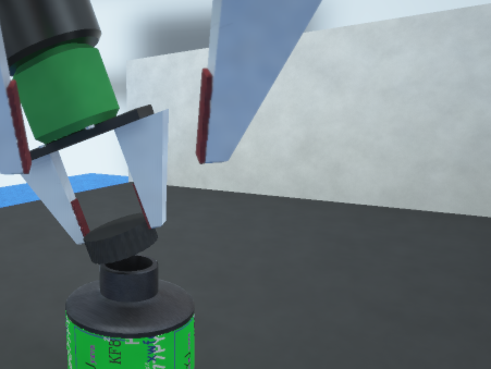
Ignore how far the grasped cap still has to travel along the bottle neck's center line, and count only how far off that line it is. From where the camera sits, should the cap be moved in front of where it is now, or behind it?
behind
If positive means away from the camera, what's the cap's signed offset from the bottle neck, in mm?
-4.9 mm
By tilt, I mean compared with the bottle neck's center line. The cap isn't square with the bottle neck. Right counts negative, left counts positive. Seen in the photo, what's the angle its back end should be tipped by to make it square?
-19°
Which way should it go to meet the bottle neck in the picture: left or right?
Right
